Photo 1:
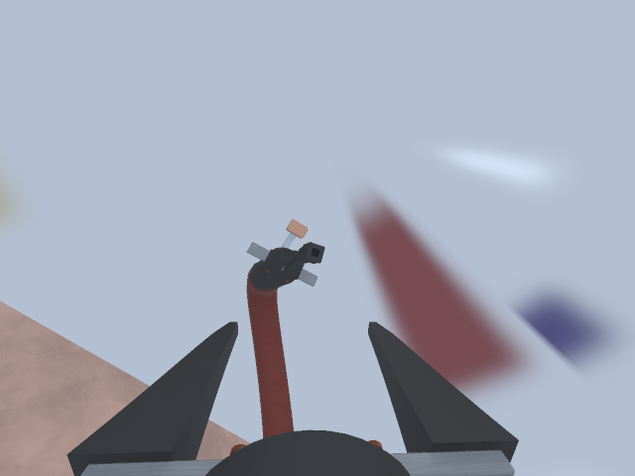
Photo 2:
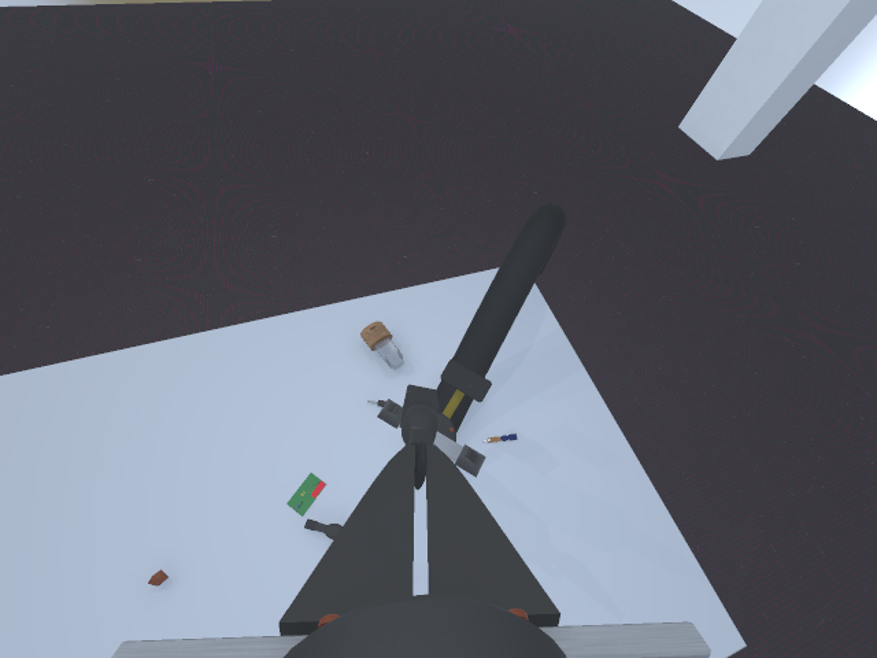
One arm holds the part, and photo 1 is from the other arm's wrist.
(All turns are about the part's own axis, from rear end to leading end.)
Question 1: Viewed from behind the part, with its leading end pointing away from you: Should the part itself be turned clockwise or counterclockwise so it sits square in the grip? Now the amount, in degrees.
counterclockwise, 11°
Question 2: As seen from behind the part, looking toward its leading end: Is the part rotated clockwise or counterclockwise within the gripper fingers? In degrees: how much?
clockwise, 11°
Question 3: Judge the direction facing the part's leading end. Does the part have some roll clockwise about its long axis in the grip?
no
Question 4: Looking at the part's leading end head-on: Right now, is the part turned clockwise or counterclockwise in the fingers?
counterclockwise
